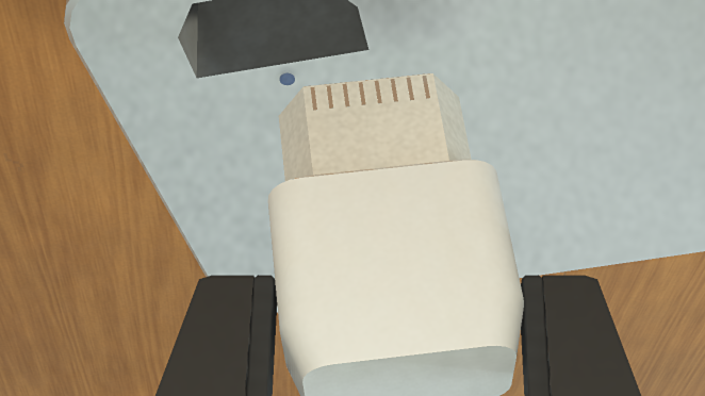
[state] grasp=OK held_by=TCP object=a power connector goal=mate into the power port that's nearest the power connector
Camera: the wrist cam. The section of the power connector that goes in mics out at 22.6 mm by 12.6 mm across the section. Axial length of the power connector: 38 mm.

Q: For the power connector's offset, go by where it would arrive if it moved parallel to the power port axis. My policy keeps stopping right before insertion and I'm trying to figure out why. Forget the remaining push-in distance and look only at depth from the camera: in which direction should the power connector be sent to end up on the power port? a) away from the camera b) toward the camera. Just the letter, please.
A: b

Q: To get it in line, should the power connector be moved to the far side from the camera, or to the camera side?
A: To the camera side, 3.9 mm.

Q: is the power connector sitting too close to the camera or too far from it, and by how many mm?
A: too far from the camera, 3.9 mm

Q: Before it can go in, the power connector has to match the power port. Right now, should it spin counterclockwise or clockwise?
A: counterclockwise

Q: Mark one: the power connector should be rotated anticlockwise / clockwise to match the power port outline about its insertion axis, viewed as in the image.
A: anticlockwise

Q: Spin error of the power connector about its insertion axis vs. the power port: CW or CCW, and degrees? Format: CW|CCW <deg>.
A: CW 9

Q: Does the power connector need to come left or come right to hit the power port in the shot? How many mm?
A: Left, 11.9 mm

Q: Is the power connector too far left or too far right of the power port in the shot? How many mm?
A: Right, 11.9 mm

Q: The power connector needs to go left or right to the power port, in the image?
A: Left

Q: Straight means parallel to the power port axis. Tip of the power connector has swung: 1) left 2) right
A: 1
